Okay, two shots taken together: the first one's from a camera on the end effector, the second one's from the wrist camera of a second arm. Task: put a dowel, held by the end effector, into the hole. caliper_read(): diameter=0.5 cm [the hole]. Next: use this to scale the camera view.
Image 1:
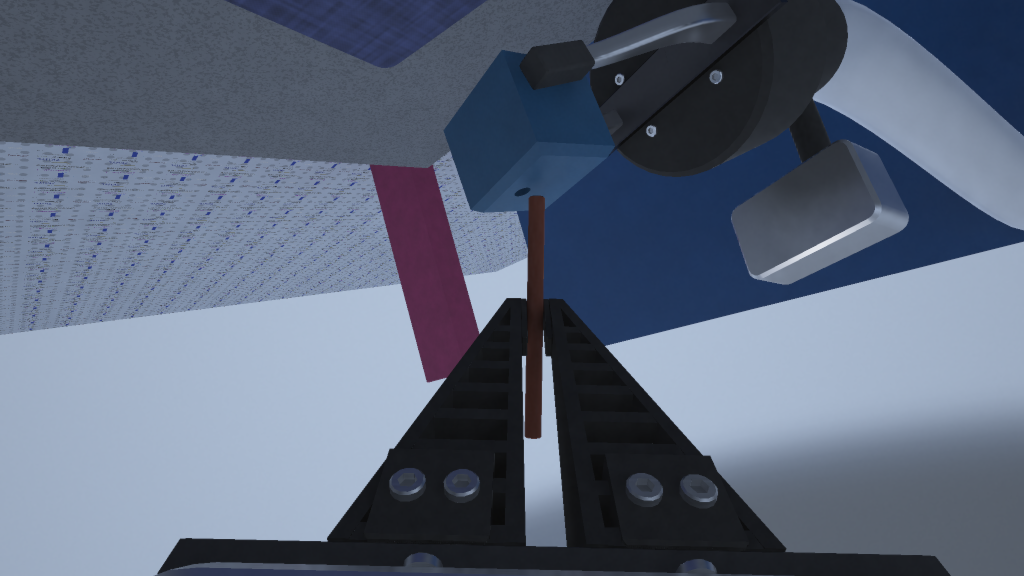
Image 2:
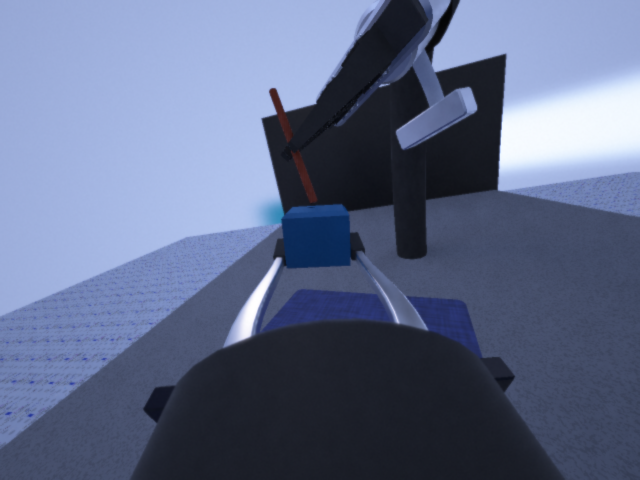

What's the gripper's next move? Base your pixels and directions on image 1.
Swing the dowel's tail end 21° right and 4° towards the camera, pivoting on its tip. Shift the dowel 3.4 mm left. Then push it straight in.
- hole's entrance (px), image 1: (522, 192)
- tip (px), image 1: (536, 197)
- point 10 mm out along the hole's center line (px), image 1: (533, 222)
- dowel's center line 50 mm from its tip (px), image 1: (534, 371)
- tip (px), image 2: (314, 202)
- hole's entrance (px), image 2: (311, 207)
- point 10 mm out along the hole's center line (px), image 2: (309, 190)
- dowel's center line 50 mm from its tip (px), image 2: (283, 121)
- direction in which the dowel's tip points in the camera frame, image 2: [0.35, 0.94, 0.05]
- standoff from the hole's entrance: 3.1 mm
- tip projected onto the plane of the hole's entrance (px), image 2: (314, 207)
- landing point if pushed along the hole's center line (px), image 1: (533, 187)
